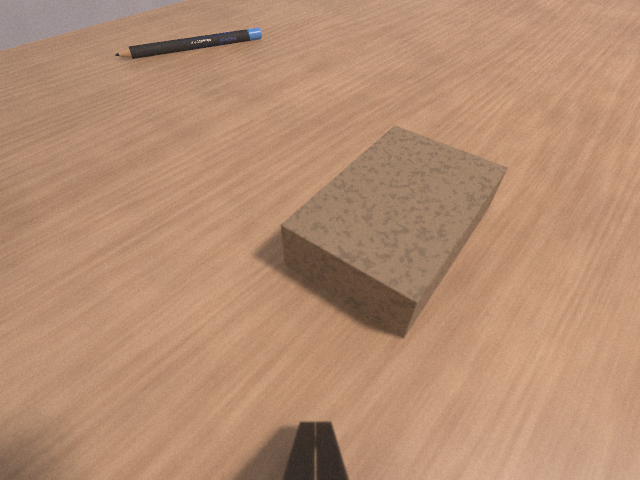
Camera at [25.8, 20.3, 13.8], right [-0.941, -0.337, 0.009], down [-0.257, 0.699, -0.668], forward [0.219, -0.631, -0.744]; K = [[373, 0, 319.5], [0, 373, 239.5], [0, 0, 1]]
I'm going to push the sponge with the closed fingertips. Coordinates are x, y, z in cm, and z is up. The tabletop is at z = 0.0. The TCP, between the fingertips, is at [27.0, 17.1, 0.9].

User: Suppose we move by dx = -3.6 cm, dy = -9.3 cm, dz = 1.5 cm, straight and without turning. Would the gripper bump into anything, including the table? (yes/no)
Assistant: yes

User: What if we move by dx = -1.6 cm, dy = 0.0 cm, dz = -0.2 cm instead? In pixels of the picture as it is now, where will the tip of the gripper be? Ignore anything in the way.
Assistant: [363, 449]
